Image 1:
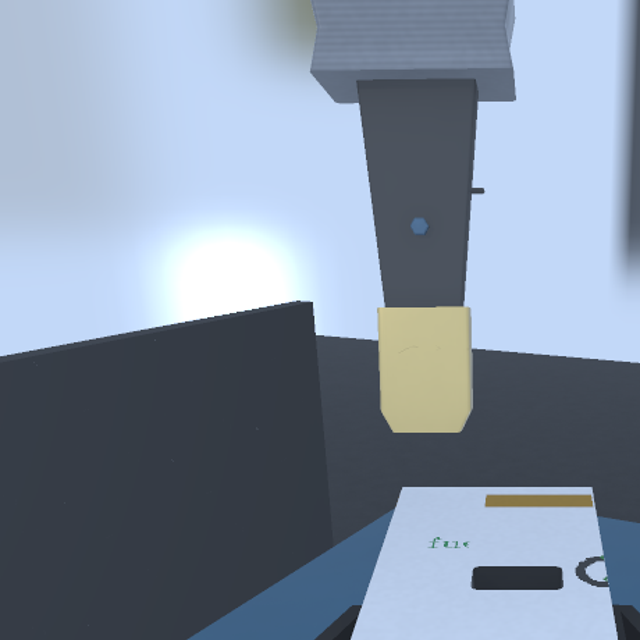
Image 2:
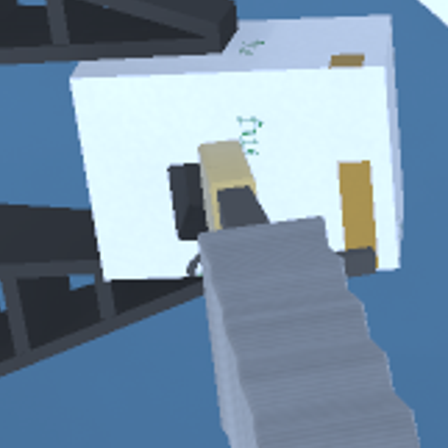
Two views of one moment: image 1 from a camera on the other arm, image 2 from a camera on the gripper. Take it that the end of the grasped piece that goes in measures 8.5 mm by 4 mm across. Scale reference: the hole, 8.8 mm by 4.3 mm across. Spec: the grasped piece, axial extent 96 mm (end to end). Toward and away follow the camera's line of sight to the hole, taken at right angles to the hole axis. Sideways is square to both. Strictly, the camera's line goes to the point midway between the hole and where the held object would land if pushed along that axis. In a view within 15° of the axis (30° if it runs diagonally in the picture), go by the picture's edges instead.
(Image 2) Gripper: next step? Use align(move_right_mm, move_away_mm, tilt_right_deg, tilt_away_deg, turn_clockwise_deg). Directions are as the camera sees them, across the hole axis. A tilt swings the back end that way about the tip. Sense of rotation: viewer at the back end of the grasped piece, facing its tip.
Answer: align(-1.7, 10.1, -13, 6, 0)
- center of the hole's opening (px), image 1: (517,577)
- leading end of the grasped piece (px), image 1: (428,430)
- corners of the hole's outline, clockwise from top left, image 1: (473,566), (562,566), (563,589), (470,589)
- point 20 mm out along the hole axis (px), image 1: (516,378)
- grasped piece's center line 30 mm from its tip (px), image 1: (419,103)
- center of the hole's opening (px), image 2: (192,202)
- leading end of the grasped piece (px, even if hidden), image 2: (220,175)
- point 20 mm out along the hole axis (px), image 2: (161,292)
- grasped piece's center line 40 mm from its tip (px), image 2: (290,379)
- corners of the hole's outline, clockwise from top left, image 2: (166,164), (208,162), (218,239), (177,241)
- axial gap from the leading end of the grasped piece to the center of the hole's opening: 13.0 mm
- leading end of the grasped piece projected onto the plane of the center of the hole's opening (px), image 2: (237,123)
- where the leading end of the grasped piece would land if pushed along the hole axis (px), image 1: (434,549)
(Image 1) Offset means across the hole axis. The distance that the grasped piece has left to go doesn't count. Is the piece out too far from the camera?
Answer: Yes
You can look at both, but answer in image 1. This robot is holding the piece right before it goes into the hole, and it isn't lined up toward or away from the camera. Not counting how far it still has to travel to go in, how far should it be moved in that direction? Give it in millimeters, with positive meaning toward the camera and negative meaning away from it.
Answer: +6.2 mm
